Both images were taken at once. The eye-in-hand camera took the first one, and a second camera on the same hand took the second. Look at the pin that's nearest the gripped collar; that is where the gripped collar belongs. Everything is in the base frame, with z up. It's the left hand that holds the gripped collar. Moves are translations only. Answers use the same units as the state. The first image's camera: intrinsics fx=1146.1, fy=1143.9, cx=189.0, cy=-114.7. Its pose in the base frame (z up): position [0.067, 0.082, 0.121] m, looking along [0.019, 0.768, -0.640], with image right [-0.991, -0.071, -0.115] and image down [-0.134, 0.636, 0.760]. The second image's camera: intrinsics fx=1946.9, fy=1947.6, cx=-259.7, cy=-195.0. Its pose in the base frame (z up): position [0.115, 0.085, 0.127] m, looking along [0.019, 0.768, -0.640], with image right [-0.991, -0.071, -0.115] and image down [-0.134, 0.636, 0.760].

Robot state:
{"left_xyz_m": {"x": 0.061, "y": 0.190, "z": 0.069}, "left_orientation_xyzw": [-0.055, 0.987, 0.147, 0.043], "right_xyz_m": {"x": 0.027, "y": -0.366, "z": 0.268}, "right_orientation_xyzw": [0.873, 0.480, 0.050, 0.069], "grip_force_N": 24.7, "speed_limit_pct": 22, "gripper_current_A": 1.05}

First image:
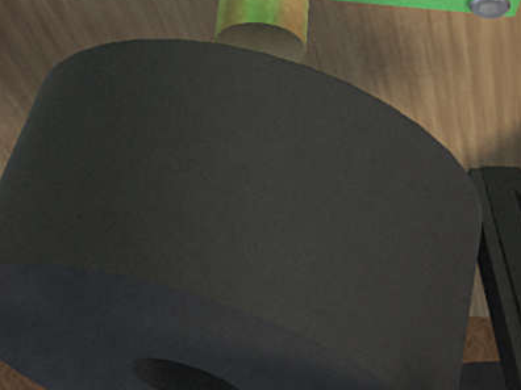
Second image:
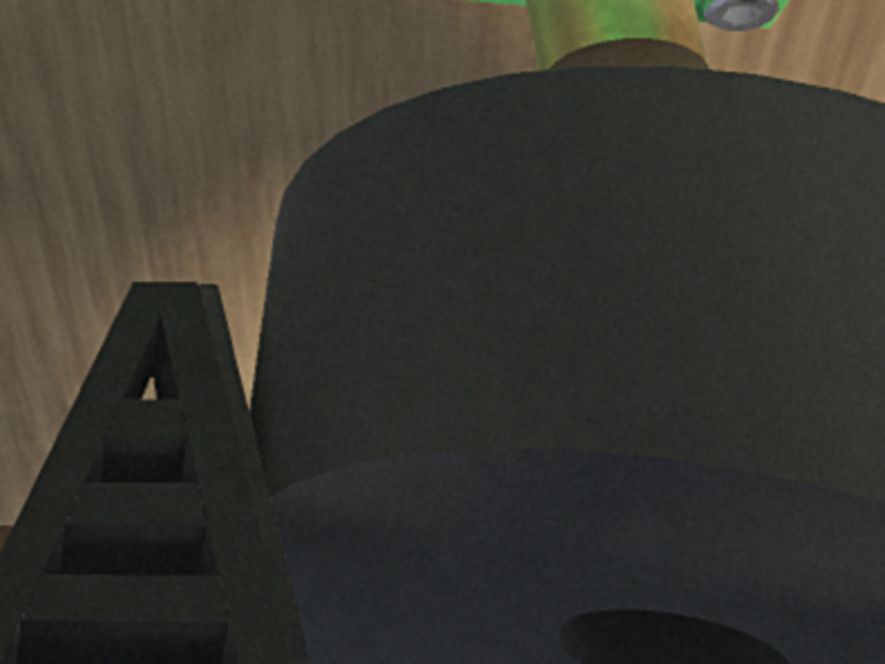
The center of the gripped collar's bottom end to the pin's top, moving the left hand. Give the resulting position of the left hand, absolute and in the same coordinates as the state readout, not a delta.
{"x": 0.061, "y": 0.190, "z": 0.055}

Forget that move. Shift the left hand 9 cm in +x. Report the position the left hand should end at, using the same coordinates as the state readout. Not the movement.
{"x": 0.151, "y": 0.190, "z": 0.069}
